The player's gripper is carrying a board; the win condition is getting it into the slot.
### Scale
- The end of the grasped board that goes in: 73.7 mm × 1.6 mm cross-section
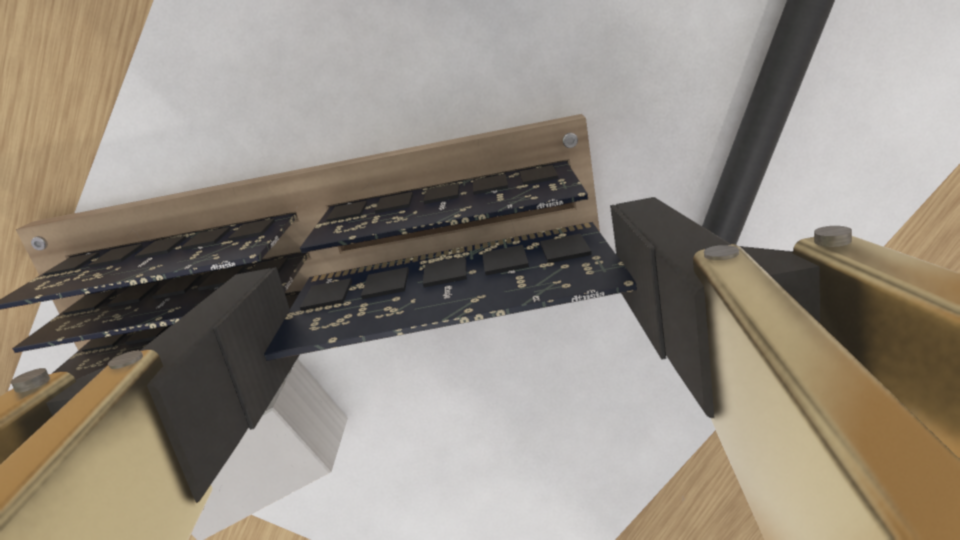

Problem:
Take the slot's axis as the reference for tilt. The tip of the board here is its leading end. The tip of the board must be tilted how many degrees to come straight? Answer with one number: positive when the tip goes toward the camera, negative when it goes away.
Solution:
+2°
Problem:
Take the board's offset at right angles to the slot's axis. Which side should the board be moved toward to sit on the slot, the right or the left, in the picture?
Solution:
right
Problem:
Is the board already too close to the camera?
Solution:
Yes
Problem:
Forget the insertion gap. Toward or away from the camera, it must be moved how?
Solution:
Away from the camera
